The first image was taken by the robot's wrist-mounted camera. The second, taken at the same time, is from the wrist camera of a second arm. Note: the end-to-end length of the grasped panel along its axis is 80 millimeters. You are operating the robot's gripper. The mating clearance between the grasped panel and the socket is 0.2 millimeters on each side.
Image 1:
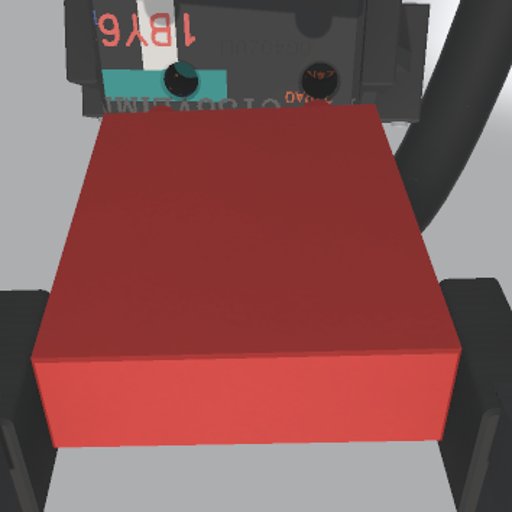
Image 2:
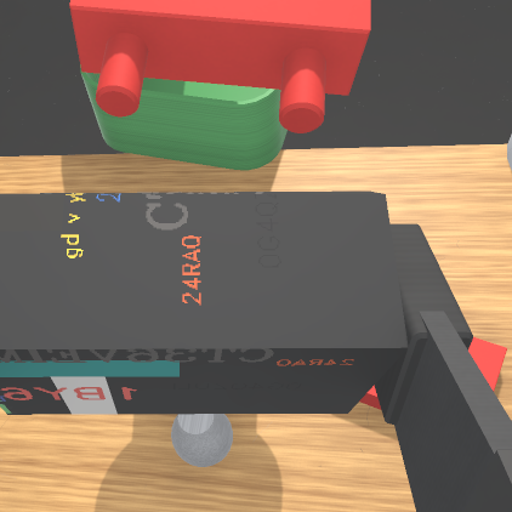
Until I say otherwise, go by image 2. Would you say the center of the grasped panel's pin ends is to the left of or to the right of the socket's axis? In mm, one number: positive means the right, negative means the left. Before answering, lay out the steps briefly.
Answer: Leading end at [208, 112], socket at [211, 219]
Gap along the axis ≈ 19.6 mm
Pushed straight in, it lands at [211, 219]
Its miss has a component of 0.1 px to the right
Scale that way ≈ 6.81 px/mm
Offset = 0.1 / 6.81 = 0.0 mm
So: 0.0
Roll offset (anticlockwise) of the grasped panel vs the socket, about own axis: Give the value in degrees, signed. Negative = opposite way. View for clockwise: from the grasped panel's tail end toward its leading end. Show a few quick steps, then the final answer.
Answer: Across its leading end, its midline runs from [95, 102] to [322, 123]
Matched to the socket, that would run from [95, 102] to [322, 123]
So it's rolled about 0°
So: 0
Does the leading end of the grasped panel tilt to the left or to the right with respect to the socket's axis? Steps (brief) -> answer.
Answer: Leading end at [208, 112]
20 mm back along its center line: [219, 19]
If it were straight, that would be at [205, 18]
The difference has a component of 14.3 px to the right
At about 5.89 px/mm, that's 14.3 / 5.89 = 2.4 mm
Its tail end leans asin(2.4 / 20) = 7° that way, so its leading end points to the left
So: left
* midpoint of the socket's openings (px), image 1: [249, 81]
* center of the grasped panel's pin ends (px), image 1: [238, 119]
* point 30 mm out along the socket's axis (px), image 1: [232, 142]
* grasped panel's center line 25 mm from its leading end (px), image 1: [240, 179]
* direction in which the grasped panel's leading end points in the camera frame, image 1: [0.01, -0.67, 0.75]
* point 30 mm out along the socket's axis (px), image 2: [206, 62]
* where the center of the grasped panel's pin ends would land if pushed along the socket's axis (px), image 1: [249, 81]
